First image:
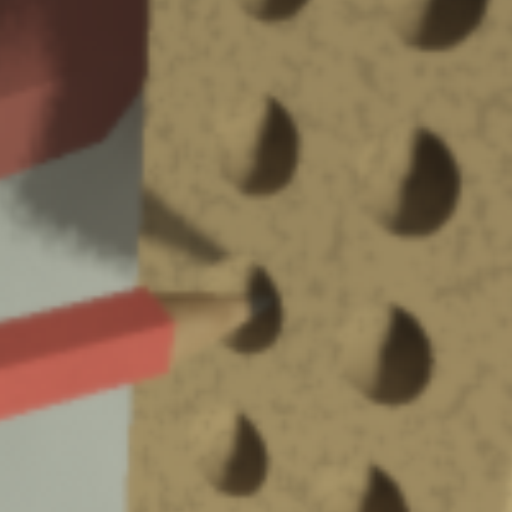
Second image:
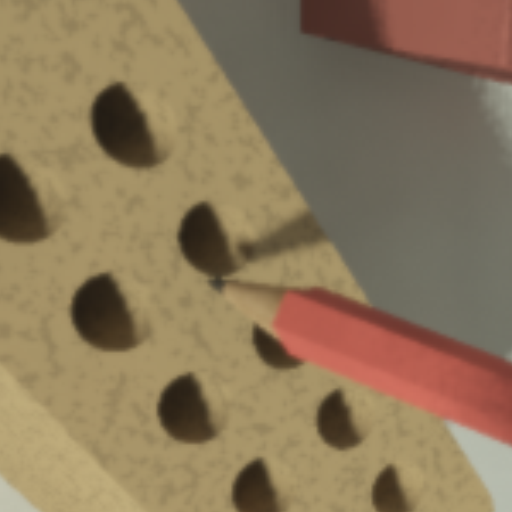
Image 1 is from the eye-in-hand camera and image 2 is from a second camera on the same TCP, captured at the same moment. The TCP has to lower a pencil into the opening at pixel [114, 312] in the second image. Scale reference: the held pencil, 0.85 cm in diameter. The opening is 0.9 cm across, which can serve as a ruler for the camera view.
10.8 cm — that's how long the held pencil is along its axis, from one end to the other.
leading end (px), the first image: [269, 300]
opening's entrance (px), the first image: [384, 353]
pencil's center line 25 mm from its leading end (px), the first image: [48, 358]
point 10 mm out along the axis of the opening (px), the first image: [299, 392]
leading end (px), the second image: [210, 281]
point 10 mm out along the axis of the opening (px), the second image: [168, 331]
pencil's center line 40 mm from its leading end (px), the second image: [470, 387]
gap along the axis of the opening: 2.0 mm
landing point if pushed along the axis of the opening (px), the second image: [199, 278]
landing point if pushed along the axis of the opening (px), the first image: [285, 293]

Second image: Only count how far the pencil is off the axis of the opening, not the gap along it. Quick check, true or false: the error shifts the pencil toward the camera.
False

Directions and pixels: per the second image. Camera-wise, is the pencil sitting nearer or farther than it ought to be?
farther

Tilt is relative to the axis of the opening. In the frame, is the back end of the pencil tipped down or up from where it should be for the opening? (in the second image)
down

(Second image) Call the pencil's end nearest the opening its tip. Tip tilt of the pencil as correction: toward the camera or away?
As correction, the tip should be tilted 6.0° away from the camera.

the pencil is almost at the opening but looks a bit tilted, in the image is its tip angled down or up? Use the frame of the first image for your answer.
its tip is angled down.

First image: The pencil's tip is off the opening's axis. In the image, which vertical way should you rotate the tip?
Up
